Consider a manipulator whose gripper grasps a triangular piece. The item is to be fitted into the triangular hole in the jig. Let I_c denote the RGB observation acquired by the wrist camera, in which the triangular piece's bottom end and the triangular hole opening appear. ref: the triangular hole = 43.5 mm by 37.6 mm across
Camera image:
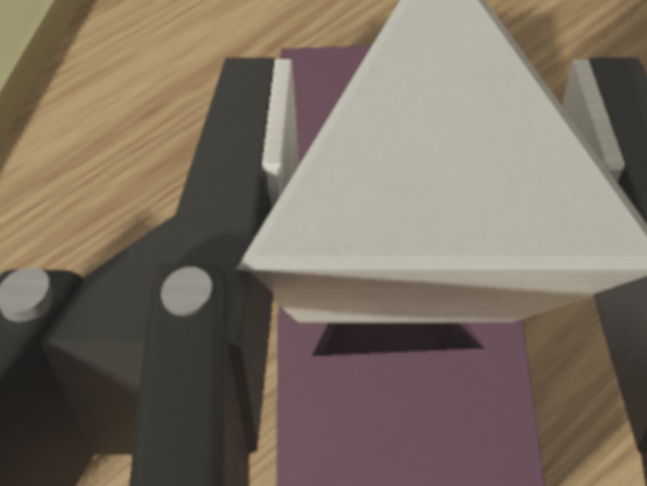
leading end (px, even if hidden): (403, 257)
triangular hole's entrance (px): (395, 298)
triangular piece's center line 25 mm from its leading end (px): (410, 240)

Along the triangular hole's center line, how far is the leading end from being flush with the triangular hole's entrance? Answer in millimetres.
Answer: Unclear when looking along the axis: about 38 to 60 mm. A side view would settle it.
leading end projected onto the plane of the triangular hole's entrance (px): (394, 290)
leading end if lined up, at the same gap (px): (403, 267)

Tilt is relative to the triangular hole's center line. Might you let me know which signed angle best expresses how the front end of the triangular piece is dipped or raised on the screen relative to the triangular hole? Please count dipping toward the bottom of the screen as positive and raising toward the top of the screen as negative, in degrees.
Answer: -3°

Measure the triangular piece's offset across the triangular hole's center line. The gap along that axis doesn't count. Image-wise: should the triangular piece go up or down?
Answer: Down

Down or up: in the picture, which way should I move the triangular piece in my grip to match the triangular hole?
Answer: down

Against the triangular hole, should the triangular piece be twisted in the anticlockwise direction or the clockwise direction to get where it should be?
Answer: anticlockwise
